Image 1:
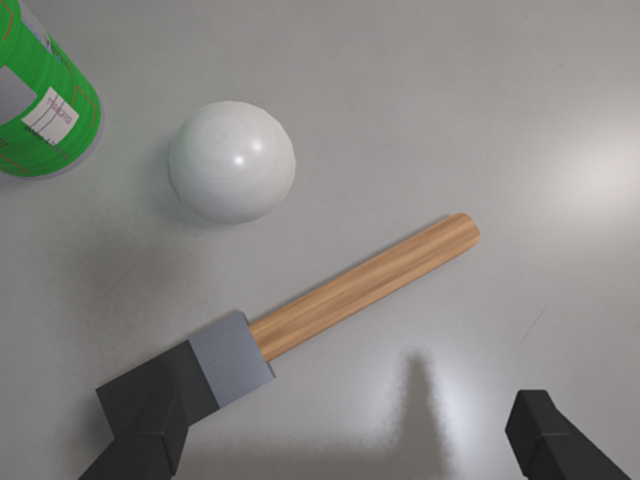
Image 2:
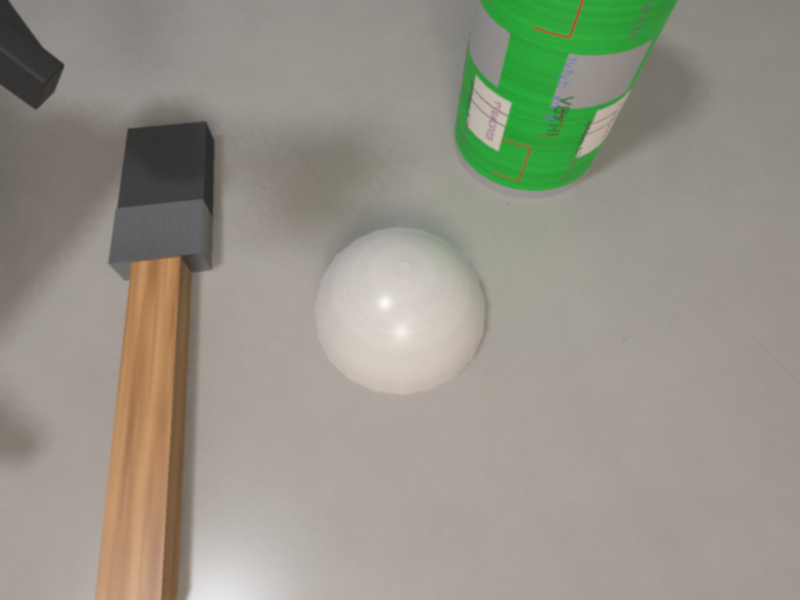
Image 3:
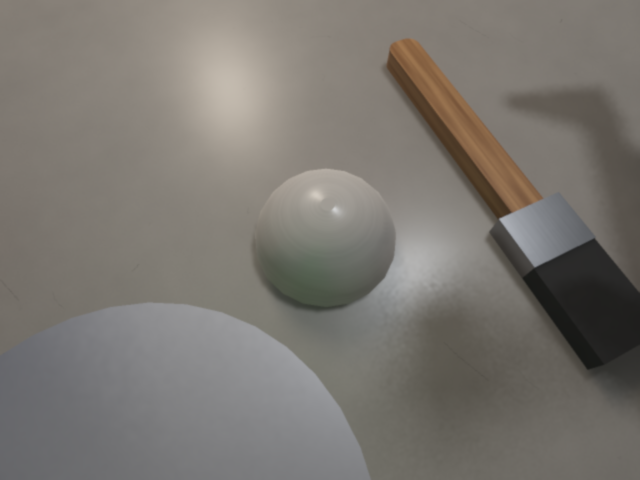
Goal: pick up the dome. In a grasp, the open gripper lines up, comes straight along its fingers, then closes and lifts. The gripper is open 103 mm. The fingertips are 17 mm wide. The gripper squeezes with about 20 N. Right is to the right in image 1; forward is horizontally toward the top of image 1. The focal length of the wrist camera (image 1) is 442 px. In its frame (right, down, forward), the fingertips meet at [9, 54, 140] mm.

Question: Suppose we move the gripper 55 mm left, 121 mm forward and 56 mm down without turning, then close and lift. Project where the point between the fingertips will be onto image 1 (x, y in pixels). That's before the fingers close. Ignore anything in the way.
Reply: [227, 144]

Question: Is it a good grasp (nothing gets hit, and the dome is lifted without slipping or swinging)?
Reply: Yes.

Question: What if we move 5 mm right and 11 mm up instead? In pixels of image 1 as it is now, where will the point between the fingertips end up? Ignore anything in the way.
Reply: [367, 414]

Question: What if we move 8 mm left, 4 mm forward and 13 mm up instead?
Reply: [323, 402]
